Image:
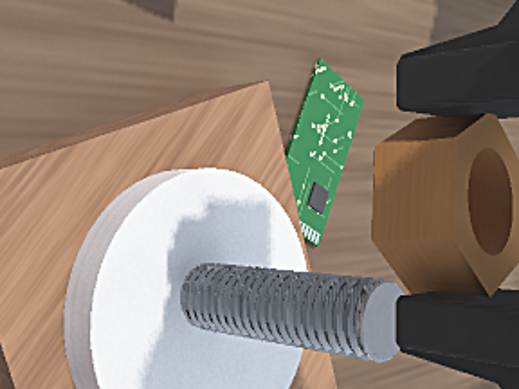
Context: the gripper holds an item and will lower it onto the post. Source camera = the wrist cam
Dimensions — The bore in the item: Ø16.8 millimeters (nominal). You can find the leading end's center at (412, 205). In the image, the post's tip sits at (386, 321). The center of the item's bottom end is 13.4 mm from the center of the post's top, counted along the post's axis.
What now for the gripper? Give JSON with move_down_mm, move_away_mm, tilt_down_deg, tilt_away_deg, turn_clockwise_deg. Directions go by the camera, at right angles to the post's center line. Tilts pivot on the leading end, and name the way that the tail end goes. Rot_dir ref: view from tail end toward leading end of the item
{"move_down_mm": 20.7, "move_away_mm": 13.8, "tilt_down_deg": 3, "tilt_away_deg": -5, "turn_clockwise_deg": 0}
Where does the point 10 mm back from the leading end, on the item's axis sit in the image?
(469, 202)
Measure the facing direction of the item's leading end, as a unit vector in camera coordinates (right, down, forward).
[-0.75, 0.06, 0.66]
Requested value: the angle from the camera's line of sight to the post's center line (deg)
55.2°
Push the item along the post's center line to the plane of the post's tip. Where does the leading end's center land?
(348, 204)
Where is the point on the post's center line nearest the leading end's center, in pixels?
(449, 329)
